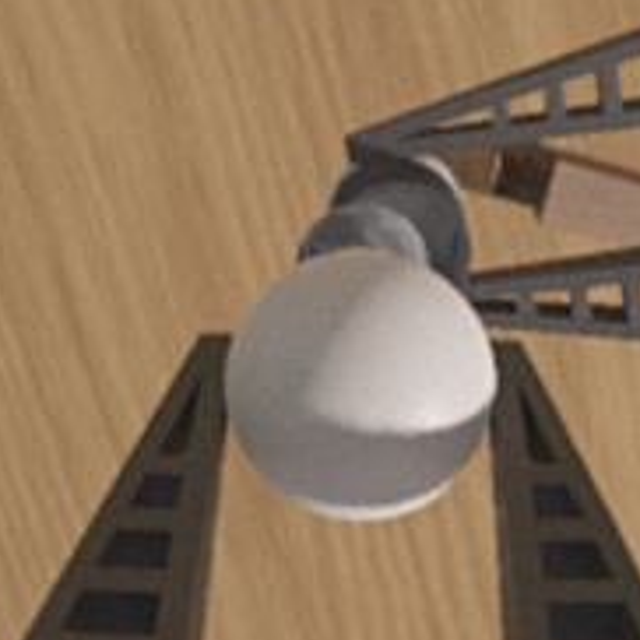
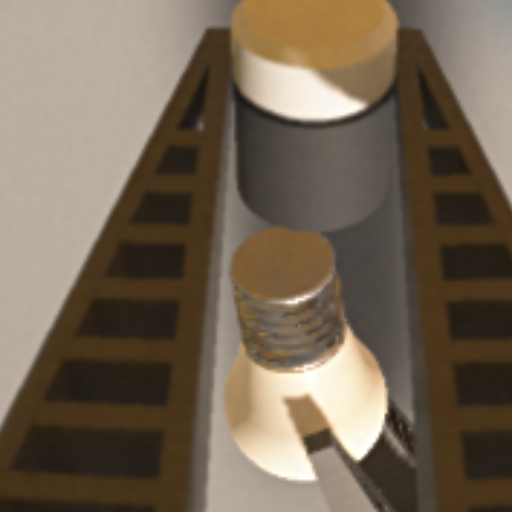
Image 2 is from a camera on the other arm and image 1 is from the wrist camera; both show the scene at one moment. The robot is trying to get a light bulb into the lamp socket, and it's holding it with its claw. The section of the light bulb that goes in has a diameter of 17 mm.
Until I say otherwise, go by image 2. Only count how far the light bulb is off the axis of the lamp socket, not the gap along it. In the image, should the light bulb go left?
No
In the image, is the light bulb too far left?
Yes
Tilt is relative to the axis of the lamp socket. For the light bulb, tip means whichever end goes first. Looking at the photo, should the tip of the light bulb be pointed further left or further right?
It should be pointed further right.
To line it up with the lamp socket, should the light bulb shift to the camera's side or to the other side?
the camera's side
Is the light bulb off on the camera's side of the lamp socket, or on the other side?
the other side
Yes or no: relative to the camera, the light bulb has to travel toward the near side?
Yes
